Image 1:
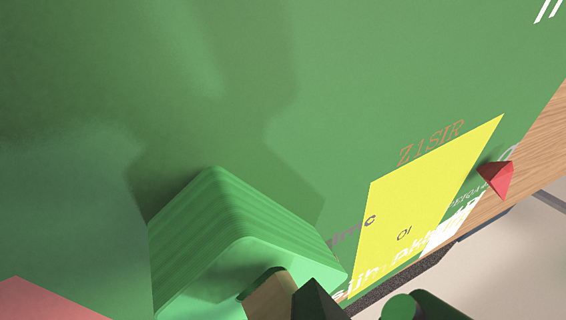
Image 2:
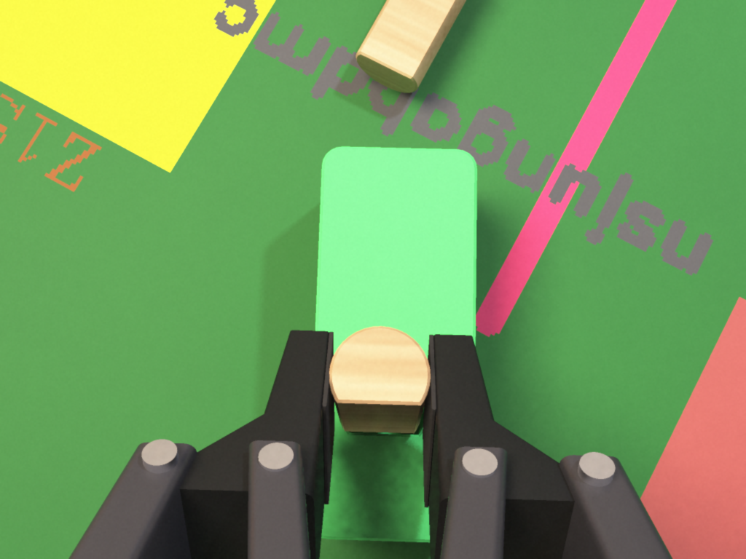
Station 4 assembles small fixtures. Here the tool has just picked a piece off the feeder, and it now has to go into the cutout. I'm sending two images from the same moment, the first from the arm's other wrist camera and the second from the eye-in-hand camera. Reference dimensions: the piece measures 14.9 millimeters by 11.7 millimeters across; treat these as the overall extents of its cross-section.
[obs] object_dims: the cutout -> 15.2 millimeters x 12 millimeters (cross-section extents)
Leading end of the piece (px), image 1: [265, 286]
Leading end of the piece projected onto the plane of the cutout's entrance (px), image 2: [380, 408]

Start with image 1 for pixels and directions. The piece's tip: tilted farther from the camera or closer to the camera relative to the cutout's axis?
Closer

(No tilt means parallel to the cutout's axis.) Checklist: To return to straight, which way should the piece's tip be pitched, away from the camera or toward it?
The tip should be pitched 6° away from the camera.
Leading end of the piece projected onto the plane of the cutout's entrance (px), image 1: [264, 283]
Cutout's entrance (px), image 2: [384, 409]
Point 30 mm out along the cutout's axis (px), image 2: [384, 400]
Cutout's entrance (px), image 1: [262, 285]
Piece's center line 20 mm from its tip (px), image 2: [379, 388]
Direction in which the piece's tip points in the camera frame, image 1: [-0.51, -0.62, 0.60]
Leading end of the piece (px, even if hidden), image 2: [380, 408]

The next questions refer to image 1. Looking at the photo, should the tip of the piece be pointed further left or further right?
It should be pointed further right.

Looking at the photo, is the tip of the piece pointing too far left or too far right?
It's pointing too far left.

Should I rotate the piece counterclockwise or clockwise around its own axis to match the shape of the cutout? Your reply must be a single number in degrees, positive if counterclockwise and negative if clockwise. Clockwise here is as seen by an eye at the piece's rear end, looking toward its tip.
0

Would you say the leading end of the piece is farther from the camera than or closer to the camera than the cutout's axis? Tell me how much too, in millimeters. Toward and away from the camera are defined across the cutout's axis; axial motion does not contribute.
0 mm

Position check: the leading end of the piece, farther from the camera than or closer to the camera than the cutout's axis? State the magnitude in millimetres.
0 mm
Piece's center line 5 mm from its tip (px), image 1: [274, 304]
